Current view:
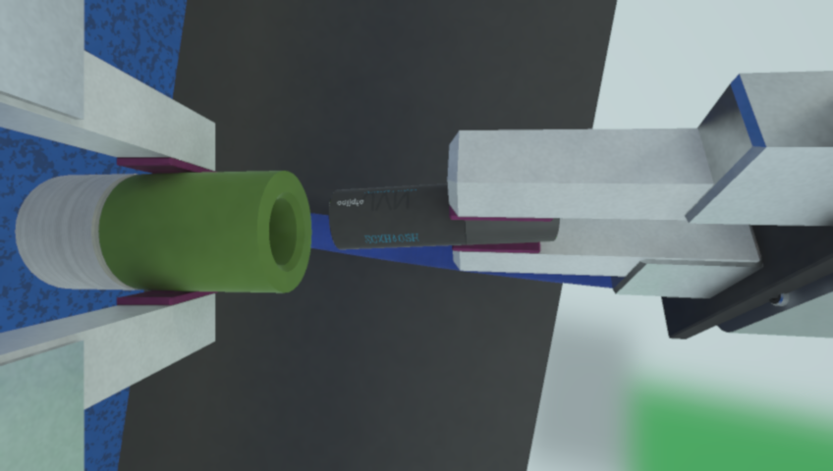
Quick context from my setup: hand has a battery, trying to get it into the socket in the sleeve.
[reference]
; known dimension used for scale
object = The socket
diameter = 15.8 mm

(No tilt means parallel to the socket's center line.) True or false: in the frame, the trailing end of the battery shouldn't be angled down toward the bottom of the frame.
False
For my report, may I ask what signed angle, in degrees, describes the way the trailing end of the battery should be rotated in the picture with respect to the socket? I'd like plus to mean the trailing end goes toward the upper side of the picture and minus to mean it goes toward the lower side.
-2°
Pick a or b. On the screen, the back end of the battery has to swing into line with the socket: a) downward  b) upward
a
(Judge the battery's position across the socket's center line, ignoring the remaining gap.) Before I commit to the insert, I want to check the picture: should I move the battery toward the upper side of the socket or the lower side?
Move it toward the lower side in the picture.
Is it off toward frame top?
Yes
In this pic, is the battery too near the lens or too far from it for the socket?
Too far
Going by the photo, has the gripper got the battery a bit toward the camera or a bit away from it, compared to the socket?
A bit away from the camera, 3.6 mm.
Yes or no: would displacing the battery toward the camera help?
Yes
